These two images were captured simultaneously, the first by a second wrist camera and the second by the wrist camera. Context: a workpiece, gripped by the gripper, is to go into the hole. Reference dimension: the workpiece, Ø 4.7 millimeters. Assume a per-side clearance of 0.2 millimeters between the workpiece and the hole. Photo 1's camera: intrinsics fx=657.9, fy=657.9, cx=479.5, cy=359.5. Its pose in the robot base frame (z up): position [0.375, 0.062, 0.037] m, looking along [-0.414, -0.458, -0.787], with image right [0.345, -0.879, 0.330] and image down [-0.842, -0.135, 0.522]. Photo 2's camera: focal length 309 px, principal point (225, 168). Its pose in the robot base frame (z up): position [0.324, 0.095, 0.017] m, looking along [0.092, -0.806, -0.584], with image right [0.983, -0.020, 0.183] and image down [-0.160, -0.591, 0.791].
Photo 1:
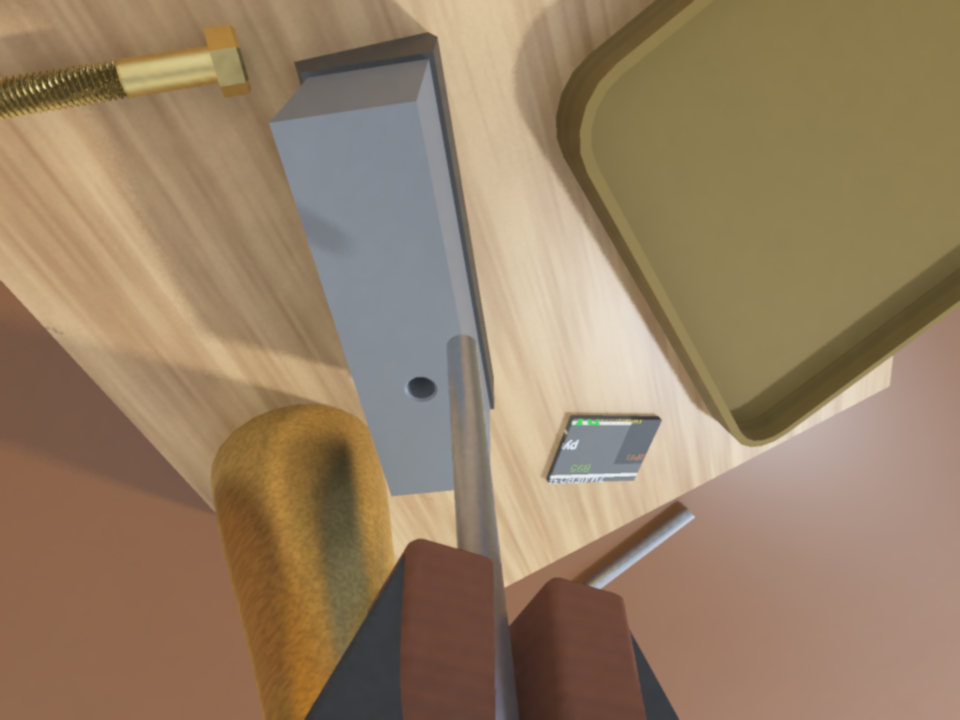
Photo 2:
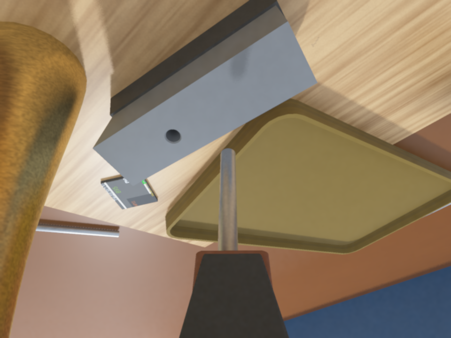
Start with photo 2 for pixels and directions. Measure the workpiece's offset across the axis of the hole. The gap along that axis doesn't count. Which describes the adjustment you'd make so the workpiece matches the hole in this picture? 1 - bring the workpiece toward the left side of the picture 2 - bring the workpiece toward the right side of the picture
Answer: 1
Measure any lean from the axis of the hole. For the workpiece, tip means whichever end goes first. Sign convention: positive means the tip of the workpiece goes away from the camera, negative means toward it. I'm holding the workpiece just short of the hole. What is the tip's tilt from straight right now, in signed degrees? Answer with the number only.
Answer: -5
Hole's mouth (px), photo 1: (420, 389)
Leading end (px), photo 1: (461, 346)
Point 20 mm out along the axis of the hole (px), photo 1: (411, 470)
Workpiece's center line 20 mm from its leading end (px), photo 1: (469, 443)
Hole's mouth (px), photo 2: (172, 136)
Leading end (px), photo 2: (228, 154)
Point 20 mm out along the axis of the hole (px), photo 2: (163, 171)
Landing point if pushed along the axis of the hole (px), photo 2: (227, 136)
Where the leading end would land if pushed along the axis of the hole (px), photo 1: (463, 308)
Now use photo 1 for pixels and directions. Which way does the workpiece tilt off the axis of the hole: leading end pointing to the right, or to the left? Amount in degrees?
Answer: 5 degrees left
